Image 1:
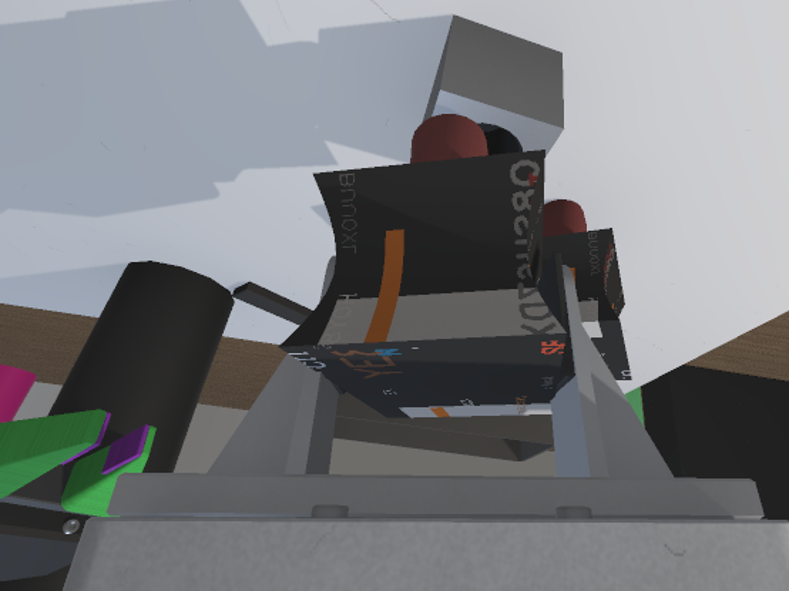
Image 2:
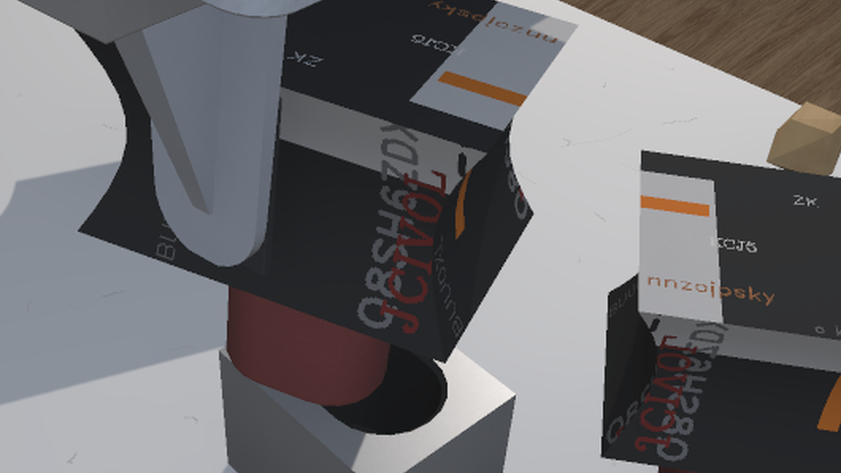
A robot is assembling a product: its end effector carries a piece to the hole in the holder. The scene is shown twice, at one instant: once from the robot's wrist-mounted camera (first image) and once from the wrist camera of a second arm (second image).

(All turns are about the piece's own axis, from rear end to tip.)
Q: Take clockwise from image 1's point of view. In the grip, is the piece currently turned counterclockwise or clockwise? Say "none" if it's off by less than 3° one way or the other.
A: counterclockwise

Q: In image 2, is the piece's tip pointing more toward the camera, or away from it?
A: away
